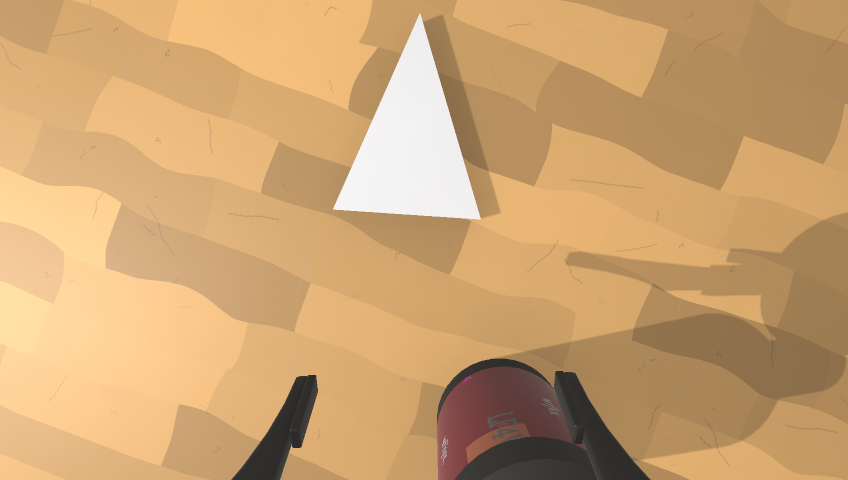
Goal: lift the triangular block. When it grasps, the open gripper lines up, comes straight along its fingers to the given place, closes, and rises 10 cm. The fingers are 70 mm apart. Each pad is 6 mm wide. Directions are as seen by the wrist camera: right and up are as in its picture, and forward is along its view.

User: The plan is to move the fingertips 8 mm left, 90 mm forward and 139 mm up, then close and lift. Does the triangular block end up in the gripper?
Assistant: No.

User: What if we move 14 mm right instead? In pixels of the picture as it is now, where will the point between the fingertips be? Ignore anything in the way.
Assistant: (484, 380)

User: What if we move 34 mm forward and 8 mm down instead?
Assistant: (433, 377)

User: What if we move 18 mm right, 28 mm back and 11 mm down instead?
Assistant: (512, 458)

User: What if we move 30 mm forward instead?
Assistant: (433, 357)

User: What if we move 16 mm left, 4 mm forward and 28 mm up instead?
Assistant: (380, 285)

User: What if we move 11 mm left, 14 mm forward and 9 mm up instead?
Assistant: (401, 342)

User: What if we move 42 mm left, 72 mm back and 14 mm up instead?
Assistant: (179, 413)

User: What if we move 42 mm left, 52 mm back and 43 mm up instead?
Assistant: (228, 231)
